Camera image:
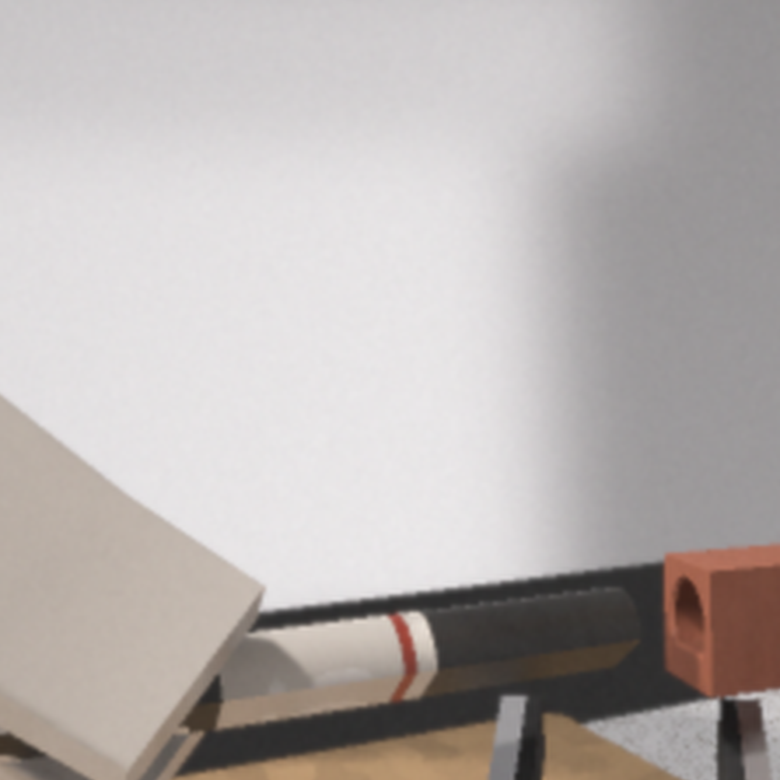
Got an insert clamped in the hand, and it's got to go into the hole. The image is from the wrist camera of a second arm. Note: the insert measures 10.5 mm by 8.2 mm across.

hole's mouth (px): (687, 623)
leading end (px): (620, 630)
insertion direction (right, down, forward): [0.94, -0.09, 0.32]
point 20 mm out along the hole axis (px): (527, 639)
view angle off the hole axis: 69°
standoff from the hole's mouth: 0.0085 m
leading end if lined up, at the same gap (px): (621, 630)
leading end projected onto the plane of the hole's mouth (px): (687, 623)

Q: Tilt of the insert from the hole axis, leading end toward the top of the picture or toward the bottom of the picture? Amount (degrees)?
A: 2° up

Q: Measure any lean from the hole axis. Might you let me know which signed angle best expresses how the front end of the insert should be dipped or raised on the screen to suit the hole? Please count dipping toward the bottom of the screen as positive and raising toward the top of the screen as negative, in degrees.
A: +2°

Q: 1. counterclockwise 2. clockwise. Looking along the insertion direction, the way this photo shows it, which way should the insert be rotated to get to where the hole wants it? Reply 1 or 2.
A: 2

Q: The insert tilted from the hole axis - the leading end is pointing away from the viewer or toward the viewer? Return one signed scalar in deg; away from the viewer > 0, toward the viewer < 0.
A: 8

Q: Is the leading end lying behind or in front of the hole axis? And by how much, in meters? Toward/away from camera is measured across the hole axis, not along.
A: 0.0001 m behind
